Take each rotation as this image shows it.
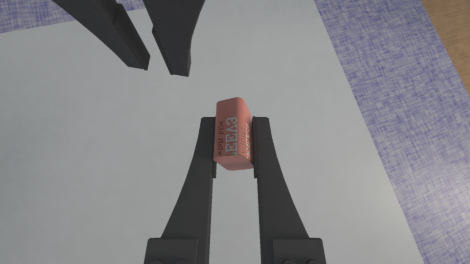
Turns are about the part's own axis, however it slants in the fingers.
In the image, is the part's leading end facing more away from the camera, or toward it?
away

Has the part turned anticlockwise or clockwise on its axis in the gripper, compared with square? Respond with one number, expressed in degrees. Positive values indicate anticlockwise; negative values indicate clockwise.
19.8

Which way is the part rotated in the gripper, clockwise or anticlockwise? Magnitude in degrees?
anticlockwise, 19.8°
